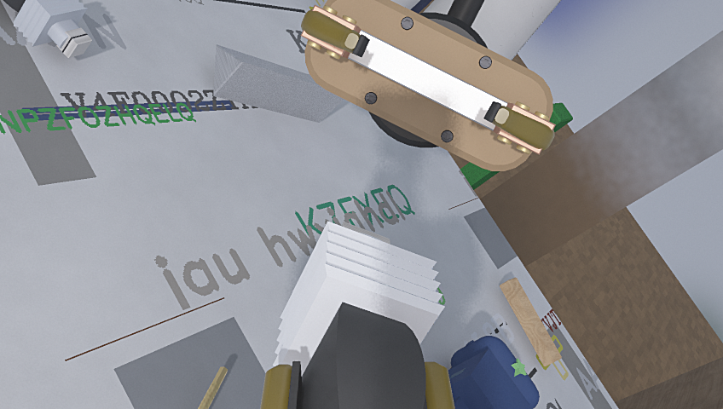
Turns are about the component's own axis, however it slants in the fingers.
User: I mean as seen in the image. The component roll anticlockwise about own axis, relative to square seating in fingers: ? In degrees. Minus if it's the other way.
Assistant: -25

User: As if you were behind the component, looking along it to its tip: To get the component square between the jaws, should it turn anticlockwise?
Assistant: Yes

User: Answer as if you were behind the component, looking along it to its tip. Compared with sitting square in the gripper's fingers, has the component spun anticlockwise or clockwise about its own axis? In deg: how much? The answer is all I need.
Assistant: 25° clockwise
